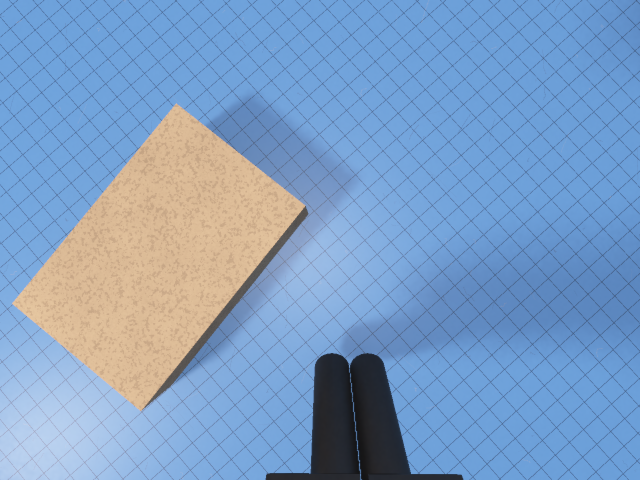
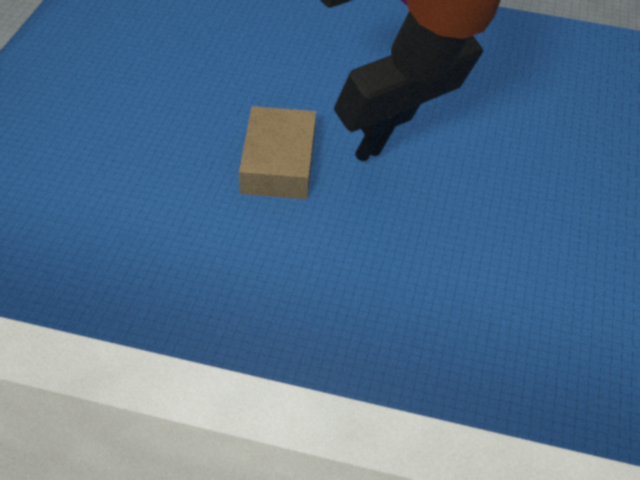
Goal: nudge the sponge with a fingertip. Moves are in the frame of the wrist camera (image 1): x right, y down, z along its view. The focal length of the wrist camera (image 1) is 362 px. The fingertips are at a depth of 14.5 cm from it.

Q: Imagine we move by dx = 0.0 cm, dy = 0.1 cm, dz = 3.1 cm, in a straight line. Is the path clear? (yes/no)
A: no
